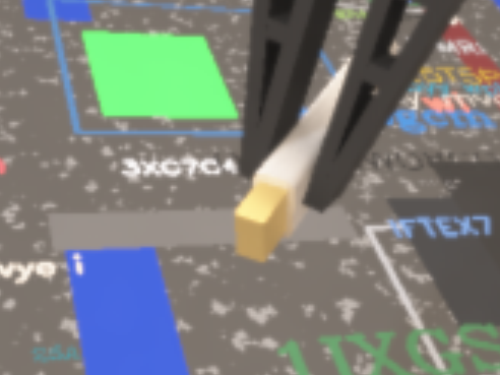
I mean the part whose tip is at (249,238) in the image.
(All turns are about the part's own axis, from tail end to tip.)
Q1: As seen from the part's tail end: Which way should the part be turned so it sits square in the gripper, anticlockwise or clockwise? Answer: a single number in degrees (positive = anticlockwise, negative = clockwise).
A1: +8

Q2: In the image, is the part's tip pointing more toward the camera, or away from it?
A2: toward
